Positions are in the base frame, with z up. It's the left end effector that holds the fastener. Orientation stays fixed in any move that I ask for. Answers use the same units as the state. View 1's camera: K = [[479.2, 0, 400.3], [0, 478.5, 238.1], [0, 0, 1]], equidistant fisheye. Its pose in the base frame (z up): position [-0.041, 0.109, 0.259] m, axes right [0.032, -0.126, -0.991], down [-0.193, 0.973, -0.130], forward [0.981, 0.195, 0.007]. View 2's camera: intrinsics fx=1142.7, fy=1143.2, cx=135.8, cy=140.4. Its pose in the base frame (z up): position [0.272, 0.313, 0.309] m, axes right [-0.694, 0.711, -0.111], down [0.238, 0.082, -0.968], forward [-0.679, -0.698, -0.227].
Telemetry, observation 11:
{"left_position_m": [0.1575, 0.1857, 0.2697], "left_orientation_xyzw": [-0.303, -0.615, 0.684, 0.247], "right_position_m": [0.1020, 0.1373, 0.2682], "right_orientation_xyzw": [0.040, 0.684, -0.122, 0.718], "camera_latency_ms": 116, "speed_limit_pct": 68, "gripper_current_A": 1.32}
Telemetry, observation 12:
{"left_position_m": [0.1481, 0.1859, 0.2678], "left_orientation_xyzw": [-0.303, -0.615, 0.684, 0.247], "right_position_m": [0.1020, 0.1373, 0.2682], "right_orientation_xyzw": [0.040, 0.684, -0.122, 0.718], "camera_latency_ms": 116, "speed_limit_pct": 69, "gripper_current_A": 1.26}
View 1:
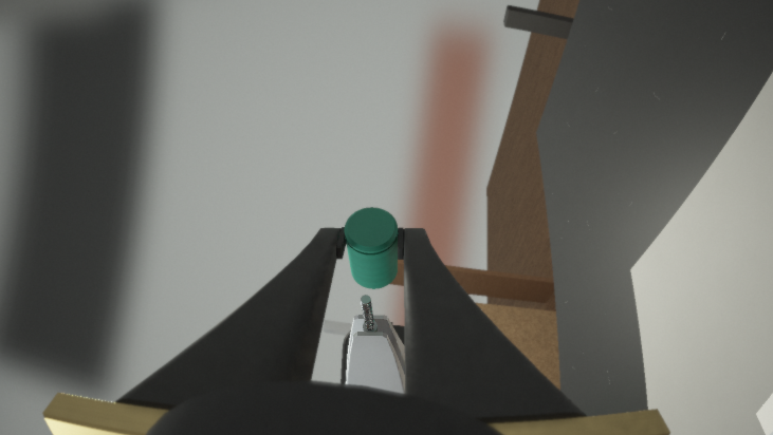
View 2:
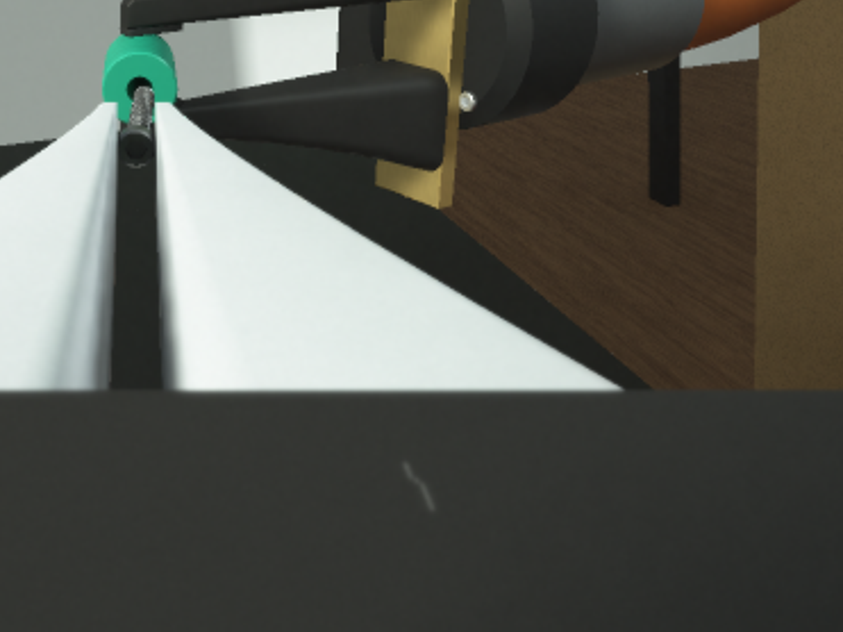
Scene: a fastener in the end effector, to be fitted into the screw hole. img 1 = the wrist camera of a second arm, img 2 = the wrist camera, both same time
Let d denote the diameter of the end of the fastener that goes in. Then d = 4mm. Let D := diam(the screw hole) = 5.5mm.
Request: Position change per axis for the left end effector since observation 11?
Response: [-0.0094, 0.0002, -0.0019]
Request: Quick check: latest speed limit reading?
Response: 69%
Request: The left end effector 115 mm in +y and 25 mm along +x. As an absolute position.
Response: [0.1731, 0.3009, 0.2678]
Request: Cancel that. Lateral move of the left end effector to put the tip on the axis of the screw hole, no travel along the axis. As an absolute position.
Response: [0.1488, 0.1849, 0.2638]
